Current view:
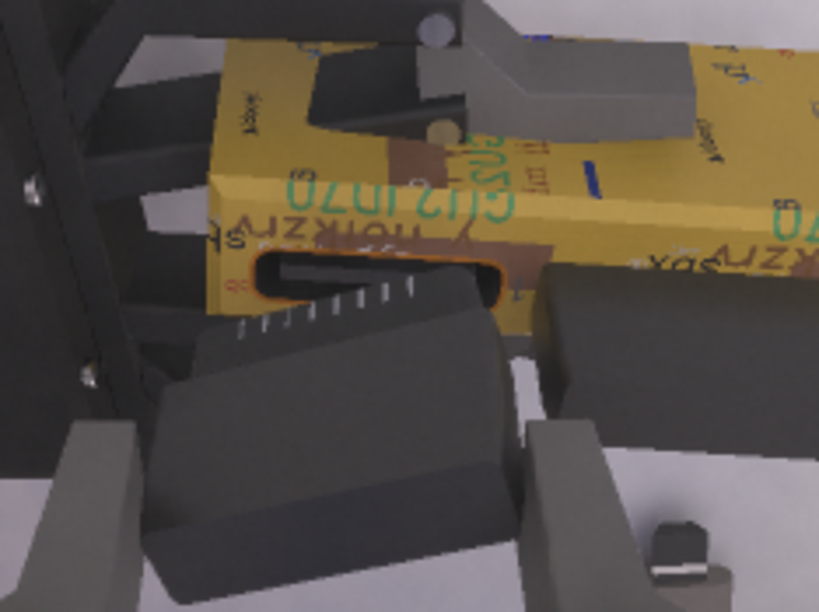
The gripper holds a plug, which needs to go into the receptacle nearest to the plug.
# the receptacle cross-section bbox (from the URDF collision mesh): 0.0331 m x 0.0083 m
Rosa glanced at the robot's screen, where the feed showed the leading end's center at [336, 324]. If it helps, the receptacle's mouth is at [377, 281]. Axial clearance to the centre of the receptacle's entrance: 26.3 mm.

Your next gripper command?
Swing the plug's rear end 4.2 degrees to the far side, pivoting on its leading end. Twist it 22.8 degrees clockwise, as seen from its rear end. Move the plug 5 mm right and 15 mm to the far side. Then guide it straight in.

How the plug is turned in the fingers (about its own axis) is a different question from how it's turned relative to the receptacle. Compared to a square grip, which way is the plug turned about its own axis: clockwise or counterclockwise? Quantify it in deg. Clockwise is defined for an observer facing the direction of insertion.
counterclockwise, 18.0 degrees
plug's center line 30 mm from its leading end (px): [327, 506]
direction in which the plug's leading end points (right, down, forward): [0.09, -0.64, 0.76]
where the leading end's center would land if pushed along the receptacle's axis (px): [338, 190]
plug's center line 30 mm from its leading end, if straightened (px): [333, 522]
